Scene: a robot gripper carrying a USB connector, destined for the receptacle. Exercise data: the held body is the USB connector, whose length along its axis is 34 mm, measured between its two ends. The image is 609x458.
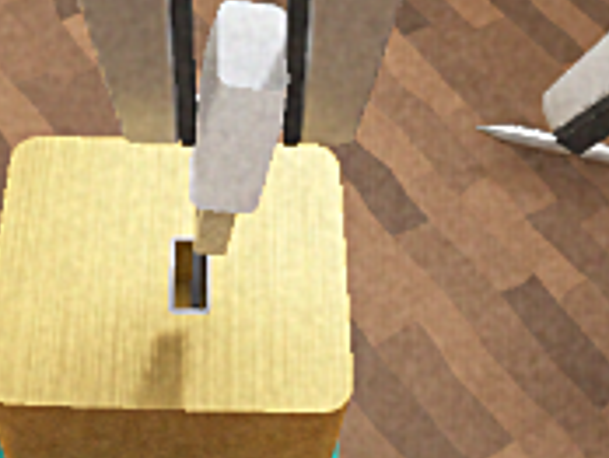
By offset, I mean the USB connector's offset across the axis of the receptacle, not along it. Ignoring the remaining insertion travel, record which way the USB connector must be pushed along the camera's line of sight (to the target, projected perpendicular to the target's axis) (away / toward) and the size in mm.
Toward, 1.4 mm
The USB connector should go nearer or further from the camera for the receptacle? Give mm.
Nearer, 1.4 mm.
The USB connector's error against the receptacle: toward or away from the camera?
Away
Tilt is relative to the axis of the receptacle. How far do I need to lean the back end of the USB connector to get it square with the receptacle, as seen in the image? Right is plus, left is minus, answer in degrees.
-7°
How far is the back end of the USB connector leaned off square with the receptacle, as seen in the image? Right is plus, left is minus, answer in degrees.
7°
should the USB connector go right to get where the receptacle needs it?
no
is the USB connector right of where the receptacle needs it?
yes
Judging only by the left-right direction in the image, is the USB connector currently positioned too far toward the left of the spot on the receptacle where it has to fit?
No
